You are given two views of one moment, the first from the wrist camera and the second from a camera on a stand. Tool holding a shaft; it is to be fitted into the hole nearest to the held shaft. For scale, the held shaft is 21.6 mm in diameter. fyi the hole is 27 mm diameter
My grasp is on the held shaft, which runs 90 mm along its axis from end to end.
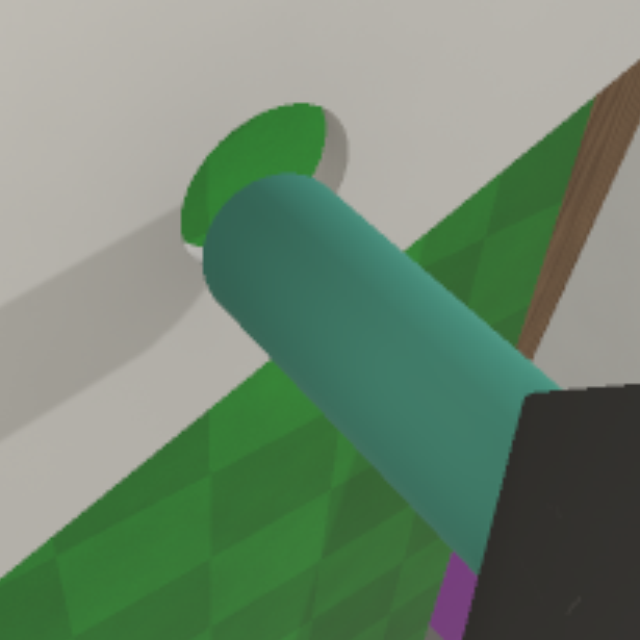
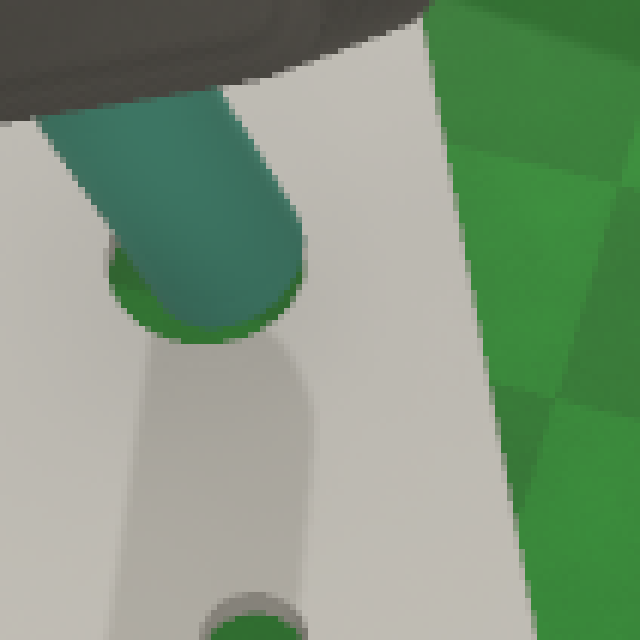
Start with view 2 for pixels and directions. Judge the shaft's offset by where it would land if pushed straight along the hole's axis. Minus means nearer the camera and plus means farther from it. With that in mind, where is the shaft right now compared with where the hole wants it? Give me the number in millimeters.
-4.0 mm
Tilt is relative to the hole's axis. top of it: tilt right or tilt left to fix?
right
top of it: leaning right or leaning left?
left
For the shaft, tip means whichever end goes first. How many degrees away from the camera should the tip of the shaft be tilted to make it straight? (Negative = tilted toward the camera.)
-2°
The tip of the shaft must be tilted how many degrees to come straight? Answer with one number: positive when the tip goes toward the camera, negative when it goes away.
+2°
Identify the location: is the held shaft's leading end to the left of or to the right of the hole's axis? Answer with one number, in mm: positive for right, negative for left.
+3.1
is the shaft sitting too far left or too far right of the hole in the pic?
too far right
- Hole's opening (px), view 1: (267, 190)
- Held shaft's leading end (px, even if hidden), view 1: (274, 246)
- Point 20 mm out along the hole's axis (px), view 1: (362, 288)
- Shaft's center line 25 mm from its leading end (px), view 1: (371, 338)
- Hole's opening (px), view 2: (205, 259)
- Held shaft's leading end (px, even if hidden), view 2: (229, 258)
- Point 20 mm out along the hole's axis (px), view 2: (201, 168)
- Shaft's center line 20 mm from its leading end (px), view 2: (176, 178)
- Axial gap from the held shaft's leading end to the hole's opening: 5.4 mm
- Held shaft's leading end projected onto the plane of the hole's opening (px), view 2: (230, 282)
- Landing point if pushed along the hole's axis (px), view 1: (250, 220)
